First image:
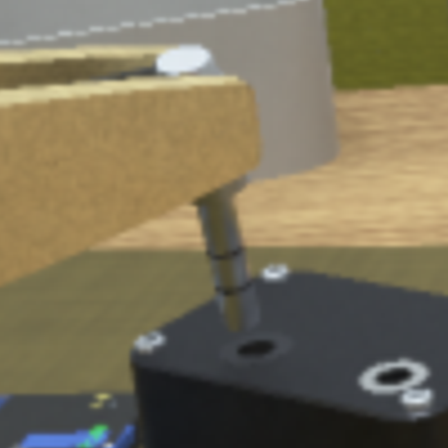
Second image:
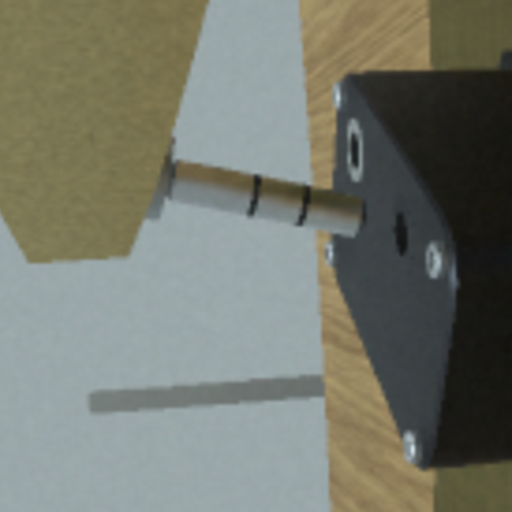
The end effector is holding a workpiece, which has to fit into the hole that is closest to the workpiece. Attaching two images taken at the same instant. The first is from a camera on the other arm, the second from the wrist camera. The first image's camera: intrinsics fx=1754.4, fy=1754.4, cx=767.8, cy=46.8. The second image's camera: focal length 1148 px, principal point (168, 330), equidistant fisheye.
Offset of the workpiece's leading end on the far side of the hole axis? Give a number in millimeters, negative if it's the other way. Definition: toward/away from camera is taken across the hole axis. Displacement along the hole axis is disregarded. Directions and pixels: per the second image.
-1

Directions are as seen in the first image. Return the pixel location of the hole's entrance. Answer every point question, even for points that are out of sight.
(256, 348)

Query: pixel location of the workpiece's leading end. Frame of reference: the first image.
(242, 324)

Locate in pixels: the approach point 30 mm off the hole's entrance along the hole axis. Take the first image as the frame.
(234, 190)

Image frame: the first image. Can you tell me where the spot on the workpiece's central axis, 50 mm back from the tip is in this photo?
(187, 80)

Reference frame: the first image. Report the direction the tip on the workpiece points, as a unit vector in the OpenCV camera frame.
[0.03, 0.86, 0.50]

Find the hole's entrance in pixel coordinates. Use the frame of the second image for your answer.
(401, 233)

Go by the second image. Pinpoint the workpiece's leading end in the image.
(362, 217)

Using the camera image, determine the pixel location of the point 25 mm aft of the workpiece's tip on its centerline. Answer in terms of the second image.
(199, 185)

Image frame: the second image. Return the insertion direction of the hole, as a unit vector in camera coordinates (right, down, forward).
[1.00, -0.07, 0.07]

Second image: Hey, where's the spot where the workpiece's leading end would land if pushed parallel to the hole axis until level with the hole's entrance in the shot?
(402, 215)

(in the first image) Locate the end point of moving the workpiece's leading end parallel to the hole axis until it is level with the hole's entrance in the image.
(247, 356)

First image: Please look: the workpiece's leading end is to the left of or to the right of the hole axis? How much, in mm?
left, 2 mm

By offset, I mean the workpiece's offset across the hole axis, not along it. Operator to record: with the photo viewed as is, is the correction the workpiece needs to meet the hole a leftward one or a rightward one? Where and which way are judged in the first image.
Rightward
